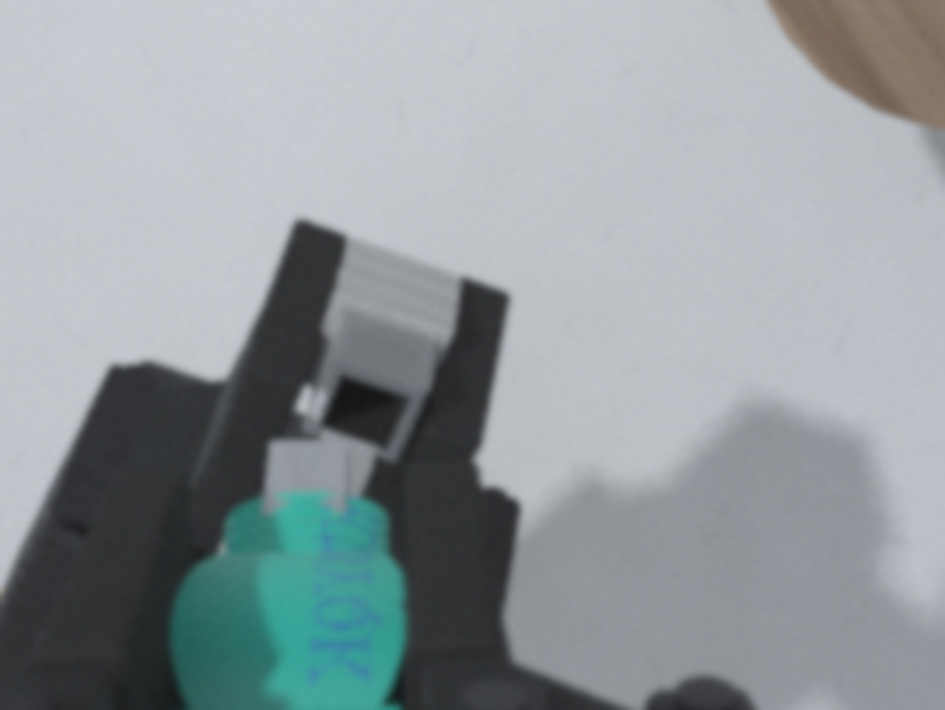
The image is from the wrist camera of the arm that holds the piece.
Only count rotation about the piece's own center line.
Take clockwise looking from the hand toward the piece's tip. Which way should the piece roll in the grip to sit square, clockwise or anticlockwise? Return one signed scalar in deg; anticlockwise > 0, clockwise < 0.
0

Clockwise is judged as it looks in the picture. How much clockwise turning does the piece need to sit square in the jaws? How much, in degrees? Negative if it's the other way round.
0

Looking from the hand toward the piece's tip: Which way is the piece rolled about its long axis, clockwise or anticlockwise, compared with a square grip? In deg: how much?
0°

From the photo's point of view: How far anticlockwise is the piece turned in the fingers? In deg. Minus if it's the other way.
0
